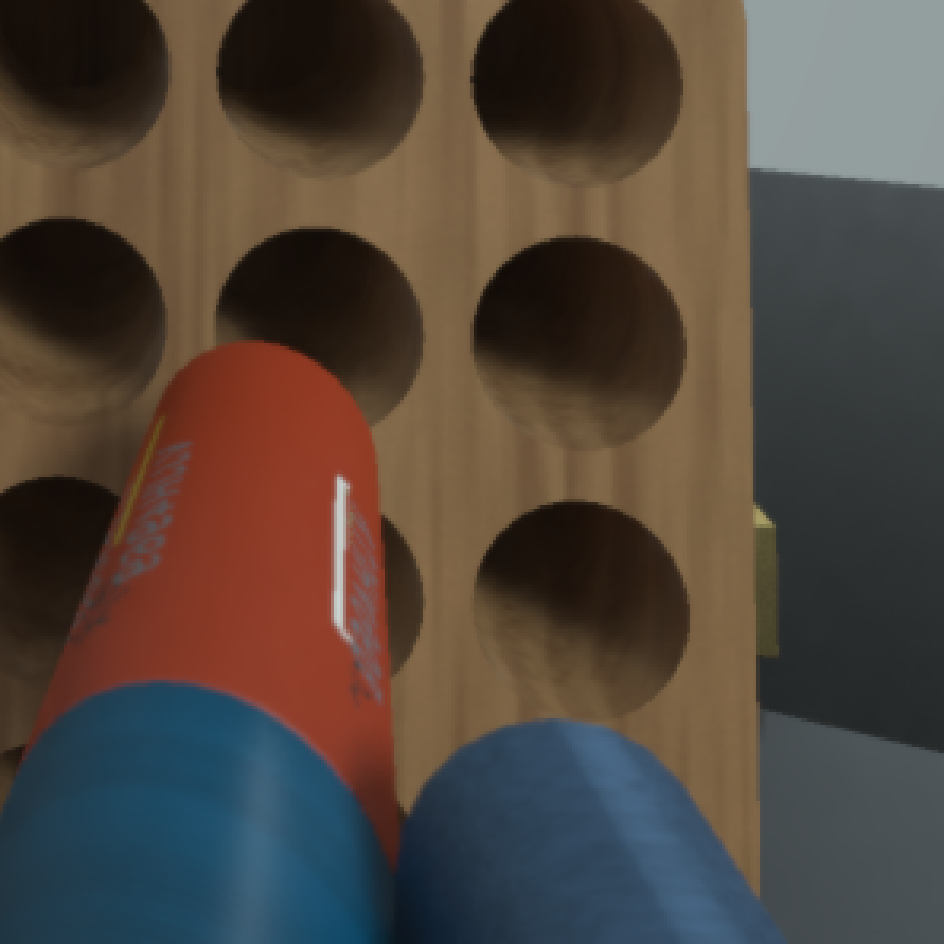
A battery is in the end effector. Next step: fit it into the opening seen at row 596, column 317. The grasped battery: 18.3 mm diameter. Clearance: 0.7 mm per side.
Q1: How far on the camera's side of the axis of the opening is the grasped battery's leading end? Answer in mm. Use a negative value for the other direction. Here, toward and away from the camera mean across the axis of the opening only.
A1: 20.9
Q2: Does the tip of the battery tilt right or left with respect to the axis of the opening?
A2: Right
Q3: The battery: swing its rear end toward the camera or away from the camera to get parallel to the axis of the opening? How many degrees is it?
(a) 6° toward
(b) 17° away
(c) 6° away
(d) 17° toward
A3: c
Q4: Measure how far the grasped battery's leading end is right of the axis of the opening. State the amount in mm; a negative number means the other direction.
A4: -1.1
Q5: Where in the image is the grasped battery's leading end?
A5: (261, 456)
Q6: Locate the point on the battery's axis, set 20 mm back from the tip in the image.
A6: (241, 591)
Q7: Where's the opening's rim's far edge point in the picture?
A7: (348, 703)
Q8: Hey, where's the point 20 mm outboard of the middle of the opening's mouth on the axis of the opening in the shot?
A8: (367, 760)
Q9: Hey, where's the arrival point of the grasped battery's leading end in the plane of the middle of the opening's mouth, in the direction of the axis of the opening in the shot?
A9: (239, 377)
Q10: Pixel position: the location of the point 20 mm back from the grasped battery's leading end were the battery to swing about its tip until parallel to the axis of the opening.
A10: (306, 612)
